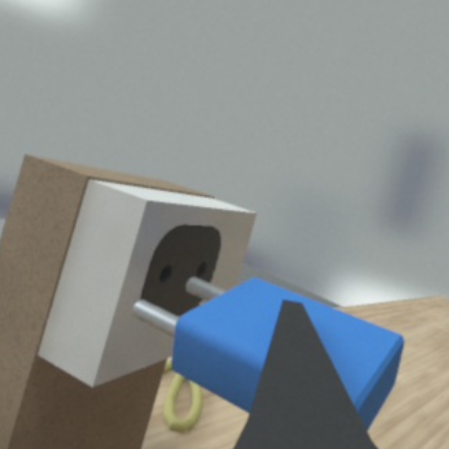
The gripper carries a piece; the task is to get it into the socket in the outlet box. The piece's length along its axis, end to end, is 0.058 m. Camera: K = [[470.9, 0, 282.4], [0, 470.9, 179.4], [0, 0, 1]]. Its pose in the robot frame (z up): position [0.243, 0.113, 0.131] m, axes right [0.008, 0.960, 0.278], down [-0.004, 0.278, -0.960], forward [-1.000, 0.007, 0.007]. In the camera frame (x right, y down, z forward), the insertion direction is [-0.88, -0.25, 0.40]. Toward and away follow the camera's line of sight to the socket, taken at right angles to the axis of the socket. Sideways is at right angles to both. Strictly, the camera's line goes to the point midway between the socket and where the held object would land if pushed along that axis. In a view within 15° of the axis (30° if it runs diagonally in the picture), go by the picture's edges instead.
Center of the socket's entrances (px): [184, 272]
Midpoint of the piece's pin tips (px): [165, 295]
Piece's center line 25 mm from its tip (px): [245, 331]
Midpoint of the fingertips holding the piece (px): [282, 341]
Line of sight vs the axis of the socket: 59 deg
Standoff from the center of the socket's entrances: 8 mm
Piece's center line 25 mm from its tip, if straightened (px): [248, 332]
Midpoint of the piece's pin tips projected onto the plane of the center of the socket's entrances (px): [141, 284]
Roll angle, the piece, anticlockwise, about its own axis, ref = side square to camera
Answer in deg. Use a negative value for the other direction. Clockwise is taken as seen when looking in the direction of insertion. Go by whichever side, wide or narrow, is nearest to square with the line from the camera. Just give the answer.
34
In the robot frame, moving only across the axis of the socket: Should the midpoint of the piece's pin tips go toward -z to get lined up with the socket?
No
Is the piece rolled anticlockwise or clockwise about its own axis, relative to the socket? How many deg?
Anticlockwise, 15 deg
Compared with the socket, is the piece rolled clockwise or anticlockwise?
Anticlockwise
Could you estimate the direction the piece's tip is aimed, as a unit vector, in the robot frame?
[-0.47, -0.89, -0.01]
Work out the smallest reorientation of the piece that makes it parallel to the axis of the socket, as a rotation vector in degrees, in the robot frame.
[-1, 0, 4]
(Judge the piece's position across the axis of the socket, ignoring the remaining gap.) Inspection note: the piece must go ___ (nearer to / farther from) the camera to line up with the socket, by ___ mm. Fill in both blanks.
Farther from, 18 mm
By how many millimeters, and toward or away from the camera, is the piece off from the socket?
18 mm toward the camera.
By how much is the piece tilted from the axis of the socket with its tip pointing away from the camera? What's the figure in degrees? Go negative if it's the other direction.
4
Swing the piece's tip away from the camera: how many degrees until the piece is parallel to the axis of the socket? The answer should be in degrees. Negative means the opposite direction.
-4
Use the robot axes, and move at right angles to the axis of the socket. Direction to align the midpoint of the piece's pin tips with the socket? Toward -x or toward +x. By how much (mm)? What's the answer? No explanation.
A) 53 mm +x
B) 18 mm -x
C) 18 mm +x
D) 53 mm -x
B
